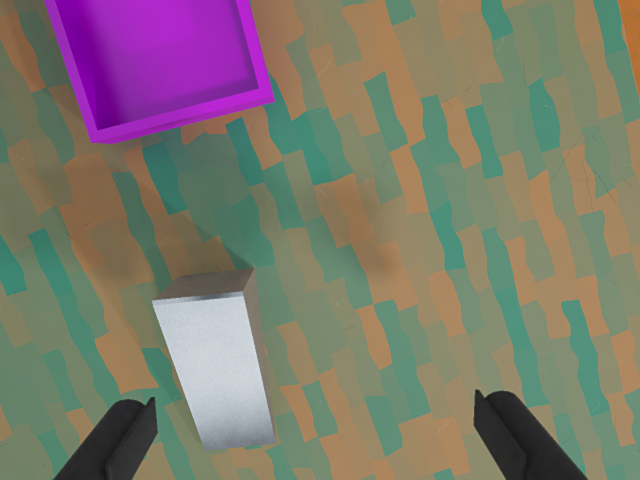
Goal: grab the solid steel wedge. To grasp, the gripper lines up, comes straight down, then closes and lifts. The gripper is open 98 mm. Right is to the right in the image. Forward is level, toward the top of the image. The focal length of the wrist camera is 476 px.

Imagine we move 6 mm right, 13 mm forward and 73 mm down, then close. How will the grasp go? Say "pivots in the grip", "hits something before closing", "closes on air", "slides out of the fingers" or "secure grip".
hits something before closing

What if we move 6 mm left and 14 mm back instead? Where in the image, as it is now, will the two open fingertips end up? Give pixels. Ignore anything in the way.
(138, 457) and (450, 449)

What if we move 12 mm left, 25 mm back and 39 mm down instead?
(161, 419) and (407, 413)
